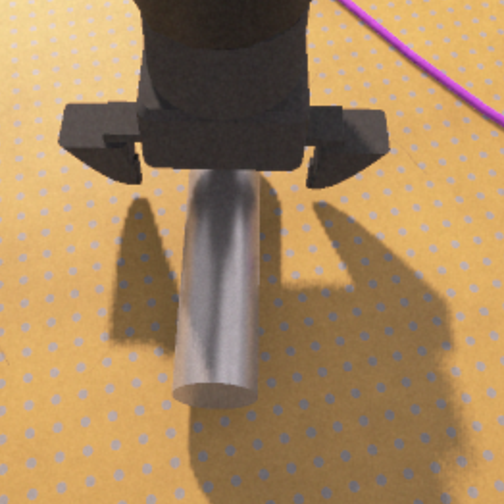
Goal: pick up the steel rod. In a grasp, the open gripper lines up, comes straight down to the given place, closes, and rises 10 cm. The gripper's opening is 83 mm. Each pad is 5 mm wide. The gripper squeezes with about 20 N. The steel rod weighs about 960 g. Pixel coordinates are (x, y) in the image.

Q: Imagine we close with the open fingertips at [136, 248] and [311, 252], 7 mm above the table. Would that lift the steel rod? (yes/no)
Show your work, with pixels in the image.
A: Way in: clear.
The fingers overlap it by 28 mm from their tips.
Width at the pads: 35 mm
Once gripped, the pads press on it head-on.
Weight: about 960 g
Center of mass: [221, 253], 6 mm horizontally from the middle of where it's gripped
The pads can hold that.
Answer: yes
